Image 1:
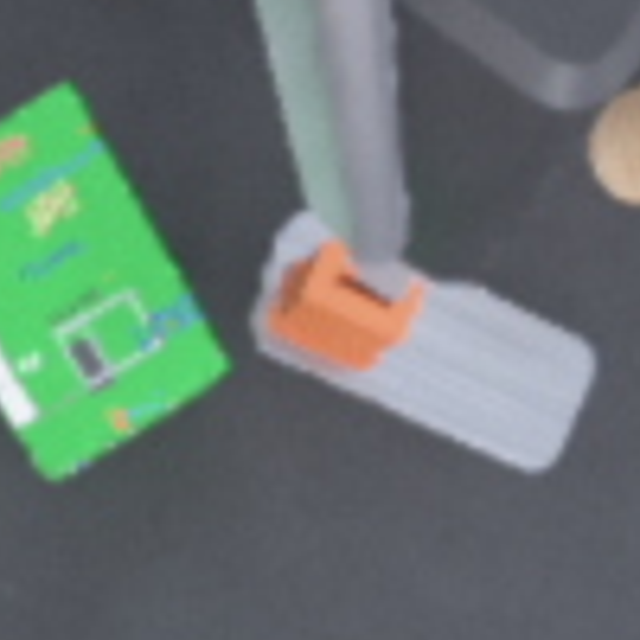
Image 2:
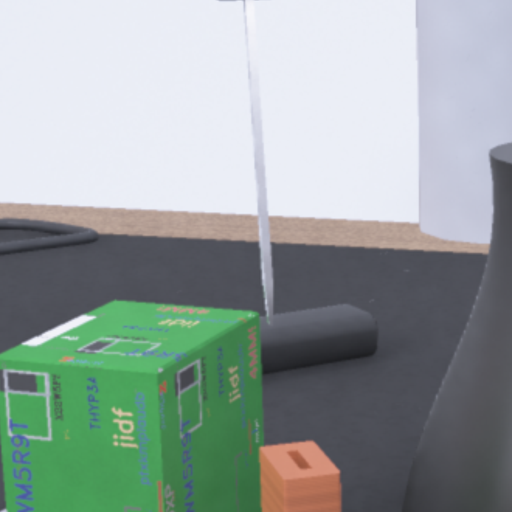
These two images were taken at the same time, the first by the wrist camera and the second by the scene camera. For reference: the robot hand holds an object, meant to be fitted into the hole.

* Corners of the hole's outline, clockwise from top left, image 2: (285, 451), (297, 450), (312, 468), (300, 469)
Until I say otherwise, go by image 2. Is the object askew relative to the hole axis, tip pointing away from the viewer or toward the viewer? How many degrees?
Toward, 7 degrees
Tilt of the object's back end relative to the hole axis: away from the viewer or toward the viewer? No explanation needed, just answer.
Away
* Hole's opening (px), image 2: (299, 459)
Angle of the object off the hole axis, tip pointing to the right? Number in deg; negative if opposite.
2
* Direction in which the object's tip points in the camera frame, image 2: [0.04, 0.98, 0.17]
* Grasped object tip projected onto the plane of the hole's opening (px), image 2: (274, 458)
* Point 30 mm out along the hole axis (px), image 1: (400, 262)
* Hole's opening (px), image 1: (364, 290)
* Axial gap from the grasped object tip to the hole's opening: 2.62 cm
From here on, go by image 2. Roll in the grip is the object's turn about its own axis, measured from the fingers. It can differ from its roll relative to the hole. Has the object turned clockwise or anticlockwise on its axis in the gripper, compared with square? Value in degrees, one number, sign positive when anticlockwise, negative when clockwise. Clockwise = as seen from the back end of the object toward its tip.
17
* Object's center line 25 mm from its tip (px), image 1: (385, 252)
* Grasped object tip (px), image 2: (270, 323)
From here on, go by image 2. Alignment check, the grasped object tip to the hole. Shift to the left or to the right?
Right
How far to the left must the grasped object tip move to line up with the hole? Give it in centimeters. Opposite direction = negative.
-0.45
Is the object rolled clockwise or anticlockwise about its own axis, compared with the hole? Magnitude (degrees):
Clockwise, 11 degrees
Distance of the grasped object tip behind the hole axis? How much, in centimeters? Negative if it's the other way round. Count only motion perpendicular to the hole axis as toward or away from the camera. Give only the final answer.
0.12
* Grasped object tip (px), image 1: (372, 286)
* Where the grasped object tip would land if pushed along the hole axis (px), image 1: (344, 307)
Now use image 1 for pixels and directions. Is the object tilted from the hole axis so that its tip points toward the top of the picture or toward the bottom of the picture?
Down
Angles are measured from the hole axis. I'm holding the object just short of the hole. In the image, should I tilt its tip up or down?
Up
